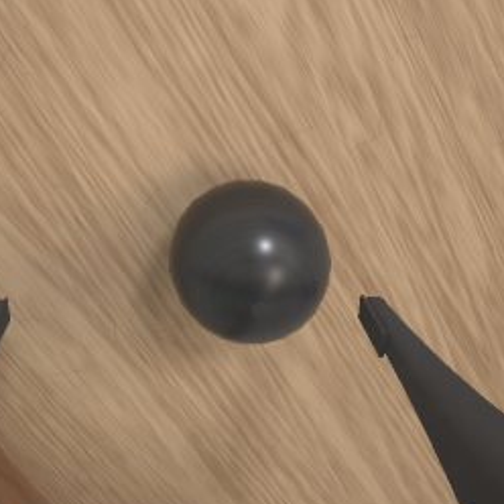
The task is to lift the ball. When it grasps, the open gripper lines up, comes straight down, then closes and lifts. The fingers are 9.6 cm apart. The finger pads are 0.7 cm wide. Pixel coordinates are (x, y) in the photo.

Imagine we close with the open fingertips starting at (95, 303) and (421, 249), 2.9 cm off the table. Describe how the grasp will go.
It's held firmly, and lifts cleanly.
